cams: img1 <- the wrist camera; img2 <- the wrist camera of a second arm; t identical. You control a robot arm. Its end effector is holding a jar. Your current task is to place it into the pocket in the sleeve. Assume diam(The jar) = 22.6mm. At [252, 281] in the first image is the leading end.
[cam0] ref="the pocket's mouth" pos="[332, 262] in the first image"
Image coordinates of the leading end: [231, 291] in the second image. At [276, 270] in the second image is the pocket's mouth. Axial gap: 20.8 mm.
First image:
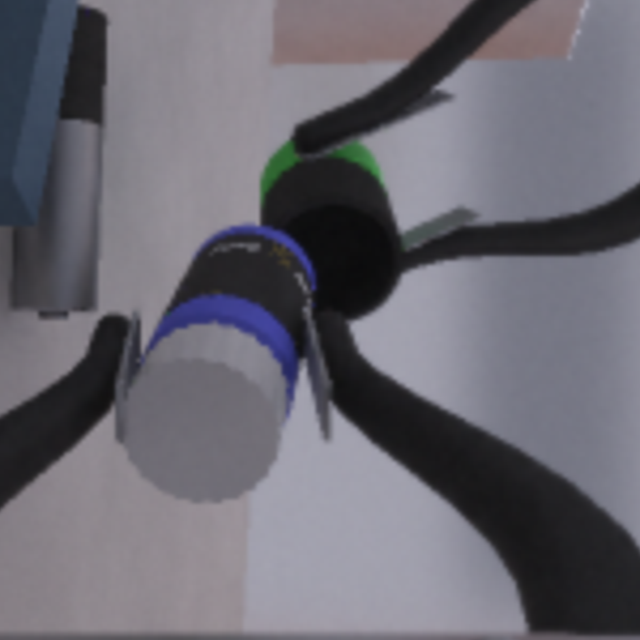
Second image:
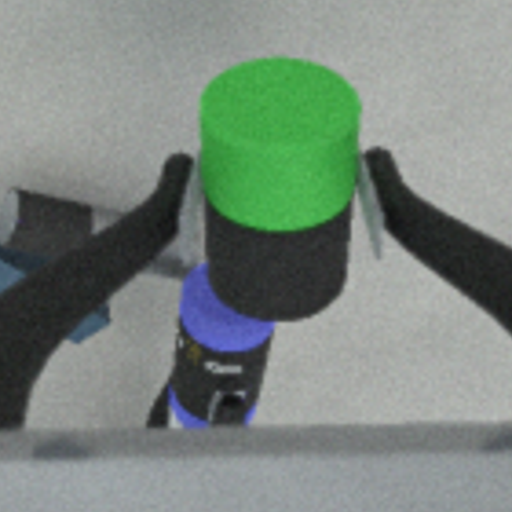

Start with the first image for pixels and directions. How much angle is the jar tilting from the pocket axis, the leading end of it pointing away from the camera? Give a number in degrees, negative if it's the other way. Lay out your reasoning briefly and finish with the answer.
Leading end at [252, 281]
50 mm back along its center line: [209, 402]
If it were straight, that would be at [252, 433]
The difference has a component of 31.6 px towards the camera
At about 6.16 px/mm, that's 31.6 / 6.16 = 5.1 mm
Its back end leans asin(5.1 / 50) = 6° that way, so its leading end points away from the camera
So: 6

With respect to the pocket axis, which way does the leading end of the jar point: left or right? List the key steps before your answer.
Leading end at [252, 281]
50 mm back along its center line: [209, 402]
If it were straight, that would be at [252, 433]
The difference has a component of 39.4 px left
At about 7.2 px/mm, that's 39.4 / 7.2 = 5.5 mm
Its back end leans asin(5.5 / 50) = 6° that way, so its leading end points right
So: Right

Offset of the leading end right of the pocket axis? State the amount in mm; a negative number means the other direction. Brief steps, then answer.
Leading end at [252, 281], pocket at [332, 262]
Gap along the axis ≈ 20.8 mm
Pushed straight in, it lands at [252, 236]
Its miss has a component of 77.8 px left
Scale that way ≈ 5.13 px/mm
Offset = 77.8 / 5.13 = 15.2 mm
So: -15.2

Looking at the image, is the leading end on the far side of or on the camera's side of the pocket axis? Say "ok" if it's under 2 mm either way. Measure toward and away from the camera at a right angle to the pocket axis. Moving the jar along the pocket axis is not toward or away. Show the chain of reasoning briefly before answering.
The first image: leading end at [252, 281], pocket at [332, 262]
The second image: leading end at [231, 291], pocket at [276, 270]
Let g be the gap along the axis, d the offset away from the first image's camera, and s the offset to the right in the first image
s ≈ -15.2 mm
In the first image it looks 1.1 mm out along the axis: 0.41 g + 0.91 d + 0.08 s = 1.1
In the second image it looks 4.9 mm out along the axis: 0.7 g - 0.15 d + 0.7 s = 4.9
Solving: g = 20.7 mm, d = -6.8 mm
So: Camera's side
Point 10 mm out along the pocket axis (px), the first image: [335, 284]
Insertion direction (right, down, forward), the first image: [0.07, -0.44, 0.89]
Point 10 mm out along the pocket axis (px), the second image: [276, 304]
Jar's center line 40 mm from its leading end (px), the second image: [215, 387]
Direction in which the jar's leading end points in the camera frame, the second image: [0.11, -0.71, -0.69]
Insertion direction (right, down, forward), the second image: [-0.01, -0.78, -0.63]
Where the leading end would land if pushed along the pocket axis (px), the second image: [230, 223]
